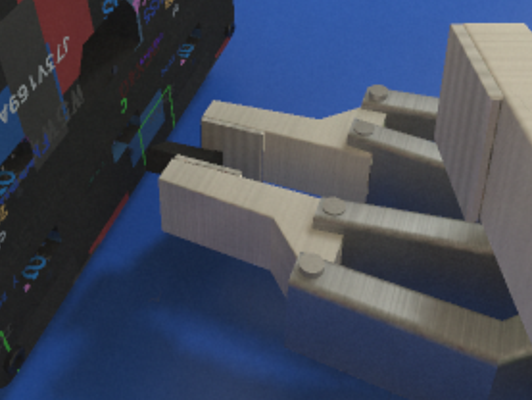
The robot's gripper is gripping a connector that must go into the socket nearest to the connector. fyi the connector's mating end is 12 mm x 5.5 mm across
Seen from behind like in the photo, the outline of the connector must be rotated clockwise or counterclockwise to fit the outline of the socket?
counterclockwise
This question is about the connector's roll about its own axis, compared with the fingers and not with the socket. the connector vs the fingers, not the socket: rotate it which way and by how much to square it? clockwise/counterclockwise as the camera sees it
counterclockwise, 30.4°
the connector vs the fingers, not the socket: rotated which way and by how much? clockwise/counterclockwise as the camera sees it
clockwise, 30.4°
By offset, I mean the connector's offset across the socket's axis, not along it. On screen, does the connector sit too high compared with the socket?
No
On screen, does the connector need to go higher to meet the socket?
Yes
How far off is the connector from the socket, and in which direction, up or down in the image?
2.4 mm down
